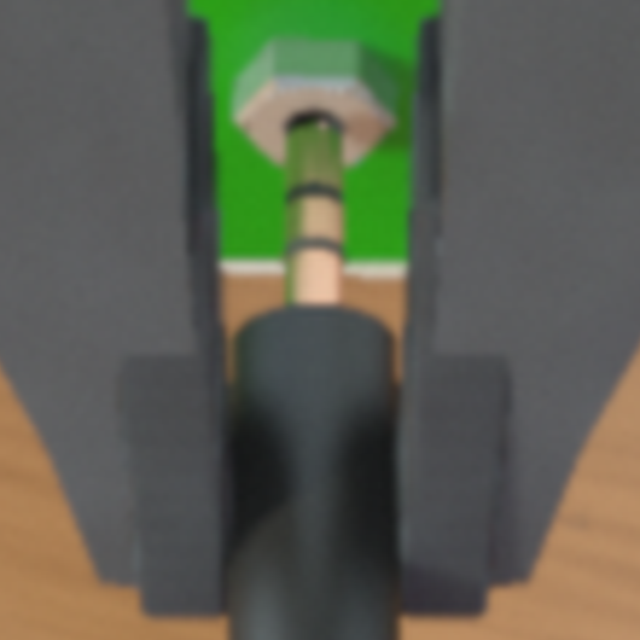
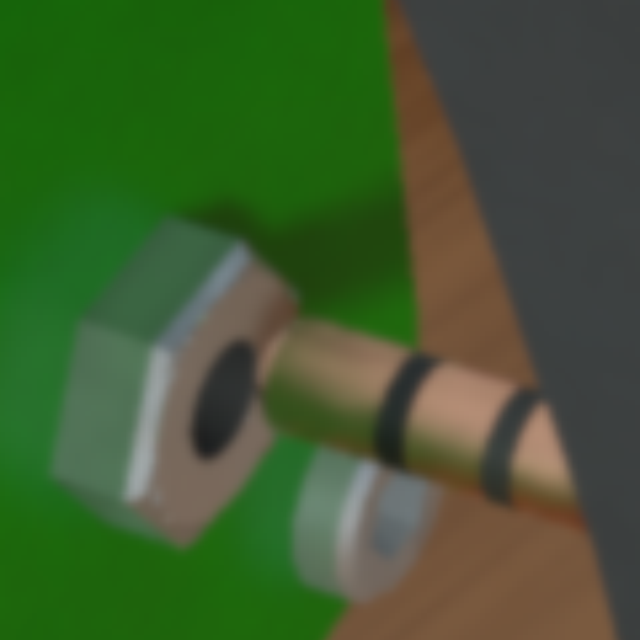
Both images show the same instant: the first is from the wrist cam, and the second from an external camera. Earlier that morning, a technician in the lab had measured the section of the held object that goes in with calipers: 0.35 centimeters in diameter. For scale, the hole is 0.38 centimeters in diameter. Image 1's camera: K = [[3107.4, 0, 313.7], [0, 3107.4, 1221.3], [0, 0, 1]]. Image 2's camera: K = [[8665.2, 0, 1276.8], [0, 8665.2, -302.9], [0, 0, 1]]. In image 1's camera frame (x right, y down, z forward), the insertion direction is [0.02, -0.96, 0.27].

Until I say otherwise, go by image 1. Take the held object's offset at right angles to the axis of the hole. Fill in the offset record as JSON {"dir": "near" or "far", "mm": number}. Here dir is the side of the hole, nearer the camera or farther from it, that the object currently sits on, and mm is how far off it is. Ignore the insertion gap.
{"dir": "near", "mm": 2.1}
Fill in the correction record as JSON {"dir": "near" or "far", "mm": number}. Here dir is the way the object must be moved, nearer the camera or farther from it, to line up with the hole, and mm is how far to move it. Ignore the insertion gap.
{"dir": "far", "mm": 2.1}
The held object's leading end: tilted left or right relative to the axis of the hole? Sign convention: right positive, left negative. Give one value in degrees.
-1
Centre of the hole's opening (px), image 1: (314, 127)
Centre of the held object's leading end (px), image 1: (314, 136)
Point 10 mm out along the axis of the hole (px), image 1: (310, 275)
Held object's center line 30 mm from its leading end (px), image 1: (314, 602)
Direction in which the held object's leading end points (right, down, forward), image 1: [0.00, -0.96, 0.27]
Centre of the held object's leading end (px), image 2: (278, 369)
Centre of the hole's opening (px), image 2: (223, 399)
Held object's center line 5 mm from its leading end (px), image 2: (427, 418)
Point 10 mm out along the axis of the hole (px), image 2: (517, 502)
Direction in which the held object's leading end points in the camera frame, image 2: [-0.91, -0.26, 0.33]
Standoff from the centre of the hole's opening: 2.1 mm
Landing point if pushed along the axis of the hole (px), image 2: (216, 348)
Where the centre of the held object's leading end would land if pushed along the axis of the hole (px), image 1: (315, 105)
